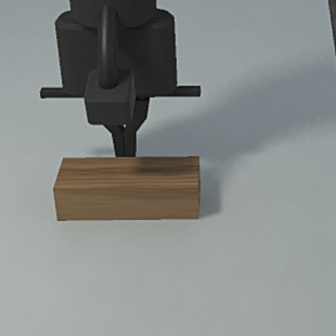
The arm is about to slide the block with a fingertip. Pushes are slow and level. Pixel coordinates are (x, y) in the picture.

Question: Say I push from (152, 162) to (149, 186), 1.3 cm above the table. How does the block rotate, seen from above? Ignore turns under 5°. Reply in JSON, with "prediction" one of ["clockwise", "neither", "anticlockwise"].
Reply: {"prediction": "clockwise"}
